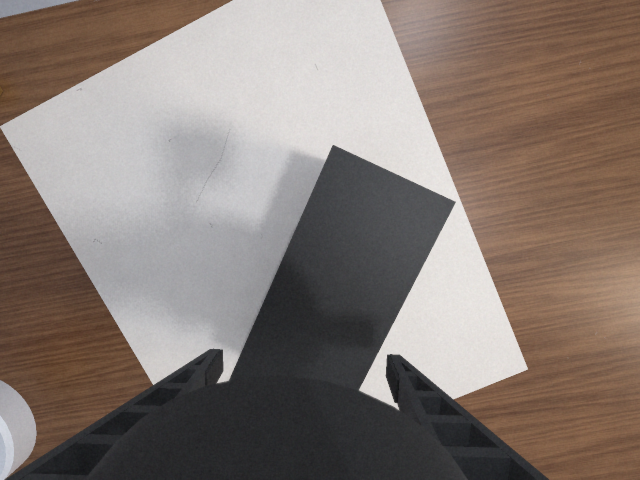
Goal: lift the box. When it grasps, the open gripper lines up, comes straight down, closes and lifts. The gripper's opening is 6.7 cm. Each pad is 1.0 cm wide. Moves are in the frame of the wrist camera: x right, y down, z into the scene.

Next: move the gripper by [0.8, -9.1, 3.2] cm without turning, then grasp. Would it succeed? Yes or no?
No

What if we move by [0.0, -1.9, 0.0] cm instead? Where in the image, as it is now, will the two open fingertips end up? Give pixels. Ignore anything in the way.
[223, 313] and [386, 318]

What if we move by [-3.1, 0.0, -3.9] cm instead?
[72, 412] and [305, 420]
